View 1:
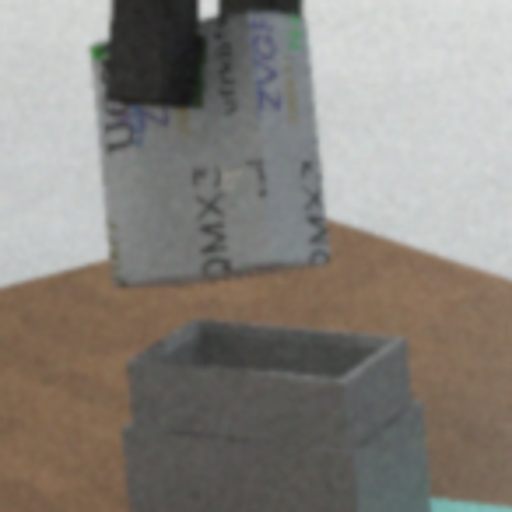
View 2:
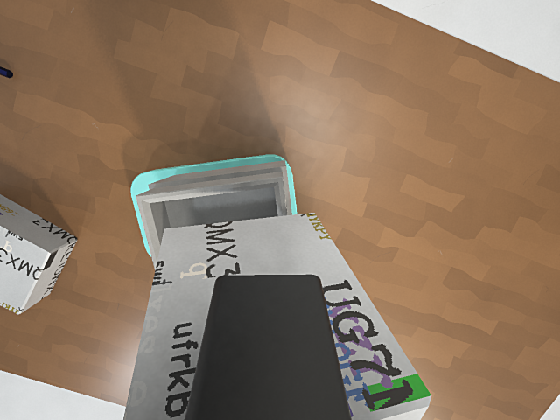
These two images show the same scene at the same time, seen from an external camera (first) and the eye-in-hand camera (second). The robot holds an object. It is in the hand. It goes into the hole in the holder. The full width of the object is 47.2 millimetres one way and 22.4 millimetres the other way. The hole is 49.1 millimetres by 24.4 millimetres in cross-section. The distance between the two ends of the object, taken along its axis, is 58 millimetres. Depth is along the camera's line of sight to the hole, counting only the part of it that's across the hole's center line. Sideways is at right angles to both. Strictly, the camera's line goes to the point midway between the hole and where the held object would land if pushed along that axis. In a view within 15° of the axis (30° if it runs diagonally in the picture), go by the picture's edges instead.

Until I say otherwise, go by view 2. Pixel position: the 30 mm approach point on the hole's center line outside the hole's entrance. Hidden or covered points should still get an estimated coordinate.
[192, 259]

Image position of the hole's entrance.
[215, 226]

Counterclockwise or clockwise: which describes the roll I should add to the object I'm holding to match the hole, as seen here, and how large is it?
Counterclockwise, 7°.

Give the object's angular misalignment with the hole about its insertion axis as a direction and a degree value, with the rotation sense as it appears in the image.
clockwise 7 deg

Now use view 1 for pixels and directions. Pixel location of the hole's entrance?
[266, 348]

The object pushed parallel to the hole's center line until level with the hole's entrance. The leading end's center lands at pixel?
[226, 339]

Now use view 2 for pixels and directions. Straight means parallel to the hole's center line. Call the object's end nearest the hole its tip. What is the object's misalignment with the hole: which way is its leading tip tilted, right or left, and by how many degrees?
Left, 19 degrees

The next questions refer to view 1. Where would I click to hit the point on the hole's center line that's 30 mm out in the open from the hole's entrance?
[255, 224]

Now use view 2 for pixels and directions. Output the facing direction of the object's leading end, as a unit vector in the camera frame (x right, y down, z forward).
[-0.22, -0.50, 0.84]

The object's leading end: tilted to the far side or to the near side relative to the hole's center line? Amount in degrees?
Near side, 9 degrees

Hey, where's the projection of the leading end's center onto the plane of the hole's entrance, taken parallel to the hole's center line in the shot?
[249, 231]

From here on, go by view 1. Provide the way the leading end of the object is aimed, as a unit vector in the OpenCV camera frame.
[0.10, 0.99, -0.05]

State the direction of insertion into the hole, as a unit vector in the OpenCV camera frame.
[0.08, 0.95, 0.32]

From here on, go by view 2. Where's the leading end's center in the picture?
[244, 246]

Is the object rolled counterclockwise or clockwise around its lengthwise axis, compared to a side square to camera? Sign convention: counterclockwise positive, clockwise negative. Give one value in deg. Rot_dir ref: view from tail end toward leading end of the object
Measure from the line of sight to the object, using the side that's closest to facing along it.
-6

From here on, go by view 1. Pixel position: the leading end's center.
[220, 277]

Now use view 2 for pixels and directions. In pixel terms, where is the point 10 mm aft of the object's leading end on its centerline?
[248, 266]

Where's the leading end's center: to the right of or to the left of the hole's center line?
Right

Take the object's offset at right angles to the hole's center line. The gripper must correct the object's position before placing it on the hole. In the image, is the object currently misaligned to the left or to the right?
To the right

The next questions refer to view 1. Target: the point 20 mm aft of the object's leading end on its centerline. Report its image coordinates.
[212, 191]

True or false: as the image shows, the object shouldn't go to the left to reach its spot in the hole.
True

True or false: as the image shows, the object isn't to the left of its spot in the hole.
False
